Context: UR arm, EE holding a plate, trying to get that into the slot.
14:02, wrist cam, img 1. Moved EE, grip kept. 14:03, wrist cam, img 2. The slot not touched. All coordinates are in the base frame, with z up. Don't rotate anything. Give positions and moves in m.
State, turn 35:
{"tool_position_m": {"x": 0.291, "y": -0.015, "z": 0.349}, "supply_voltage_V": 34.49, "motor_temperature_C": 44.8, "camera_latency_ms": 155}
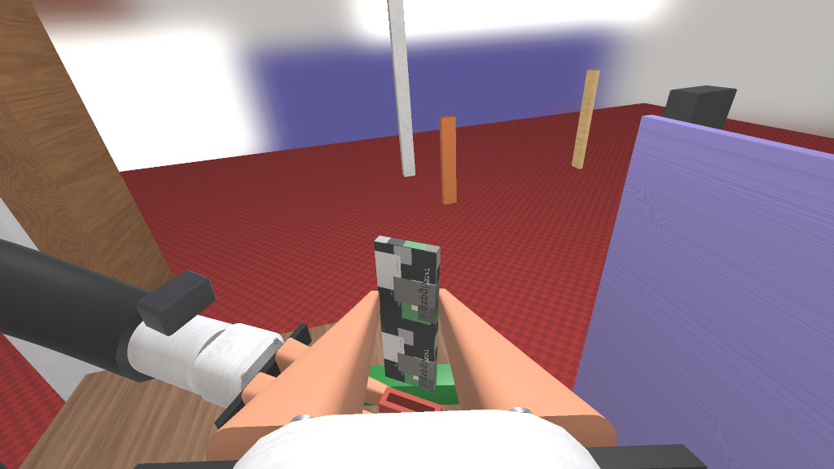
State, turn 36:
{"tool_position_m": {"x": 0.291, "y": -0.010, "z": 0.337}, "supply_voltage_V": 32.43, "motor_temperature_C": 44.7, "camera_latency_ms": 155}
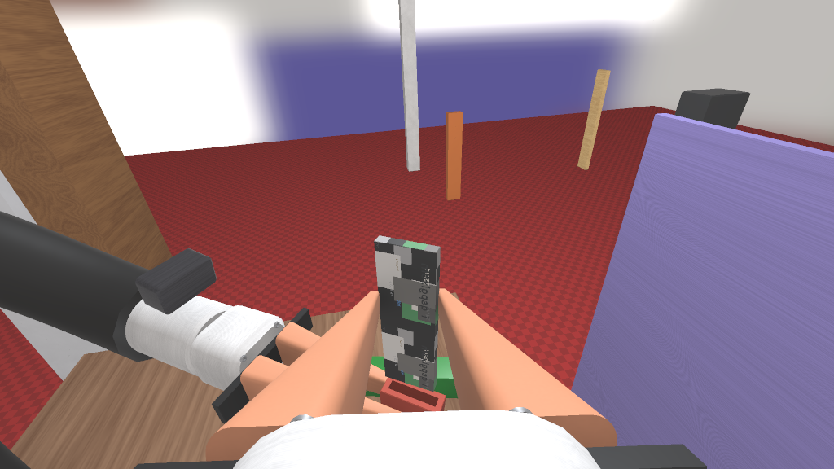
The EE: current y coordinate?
-0.010 m

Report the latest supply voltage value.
32.43 V
